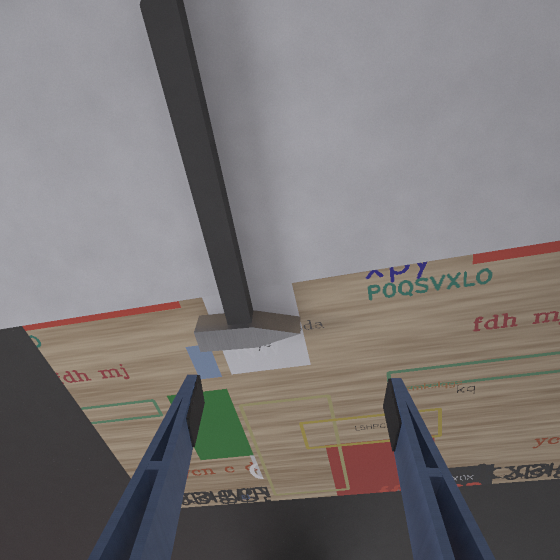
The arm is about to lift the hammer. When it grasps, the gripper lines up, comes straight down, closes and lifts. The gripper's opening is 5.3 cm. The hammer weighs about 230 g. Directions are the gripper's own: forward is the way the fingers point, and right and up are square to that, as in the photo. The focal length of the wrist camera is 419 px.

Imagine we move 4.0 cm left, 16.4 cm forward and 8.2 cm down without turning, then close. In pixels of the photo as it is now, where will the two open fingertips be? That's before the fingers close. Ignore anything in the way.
(203, 289) and (275, 290)

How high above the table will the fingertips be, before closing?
0.8 cm

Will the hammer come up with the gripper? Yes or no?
Yes

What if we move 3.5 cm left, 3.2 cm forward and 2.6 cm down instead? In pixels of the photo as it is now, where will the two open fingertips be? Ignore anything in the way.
(137, 367) and (272, 369)

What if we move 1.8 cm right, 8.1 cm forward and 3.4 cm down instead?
(276, 309) and (384, 310)
